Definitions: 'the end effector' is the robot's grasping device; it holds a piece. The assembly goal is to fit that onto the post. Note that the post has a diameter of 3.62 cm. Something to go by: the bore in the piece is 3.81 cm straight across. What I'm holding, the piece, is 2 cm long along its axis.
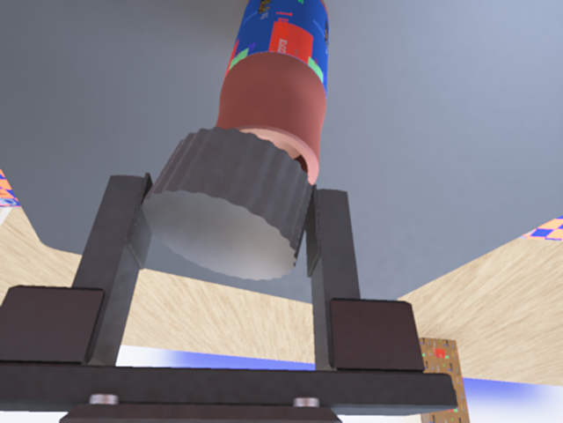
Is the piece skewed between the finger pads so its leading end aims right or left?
right
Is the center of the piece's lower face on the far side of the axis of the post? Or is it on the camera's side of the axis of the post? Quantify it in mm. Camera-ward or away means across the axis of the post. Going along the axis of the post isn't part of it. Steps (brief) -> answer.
Leading end at [243, 183], post at [262, 169]
Gap along the axis ≈ 11.2 mm
Pushed straight on, it lands at [248, 154]
Its miss has a component of 11.7 px towards the camera
Scale that way ≈ 2.1 px/mm
Offset = 11.7 / 2.1 = 5.6 mm
So: 5.6 mm to the camera's side
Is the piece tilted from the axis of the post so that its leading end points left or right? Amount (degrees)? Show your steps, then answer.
Leading end at [243, 183]
20 mm back along its center line: [218, 241]
If it were straight, that would be at [231, 243]
The difference has a component of 12.9 px left
At about 3.9 px/mm, that's 12.9 / 3.9 = 3.3 mm
Its back end leans asin(3.3 / 20) = 9° that way, so its leading end points right
So: 9° right
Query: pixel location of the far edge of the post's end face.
[256, 199]
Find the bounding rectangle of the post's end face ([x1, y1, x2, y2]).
[209, 128, 316, 200]
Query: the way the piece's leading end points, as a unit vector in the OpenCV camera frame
[0.26, -0.80, 0.55]
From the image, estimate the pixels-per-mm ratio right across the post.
3.1
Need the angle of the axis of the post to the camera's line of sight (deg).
50
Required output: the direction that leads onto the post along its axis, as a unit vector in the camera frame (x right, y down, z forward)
[0.09, -0.83, 0.55]
